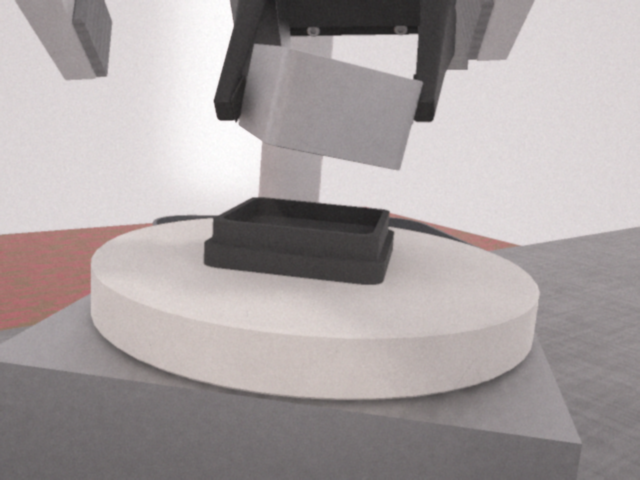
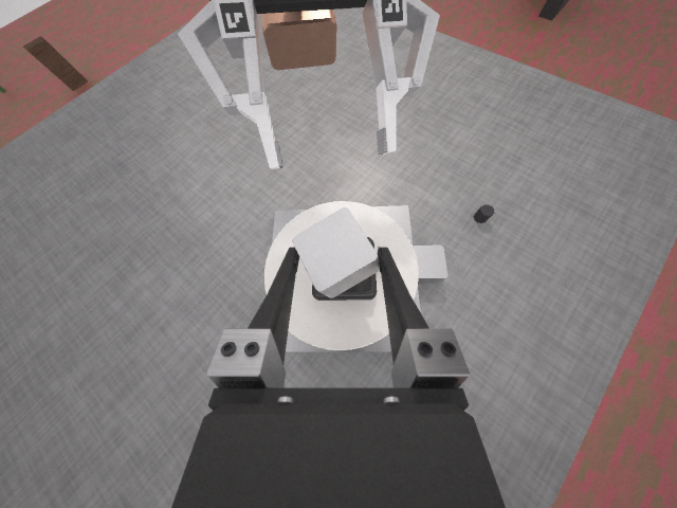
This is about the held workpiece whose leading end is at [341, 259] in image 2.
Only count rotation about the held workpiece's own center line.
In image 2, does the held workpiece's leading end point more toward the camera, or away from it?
away
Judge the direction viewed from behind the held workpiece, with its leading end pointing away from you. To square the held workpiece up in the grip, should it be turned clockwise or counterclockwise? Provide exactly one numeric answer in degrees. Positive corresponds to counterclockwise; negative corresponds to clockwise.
-28.0
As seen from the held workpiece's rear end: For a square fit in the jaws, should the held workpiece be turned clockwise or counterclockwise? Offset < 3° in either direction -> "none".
clockwise
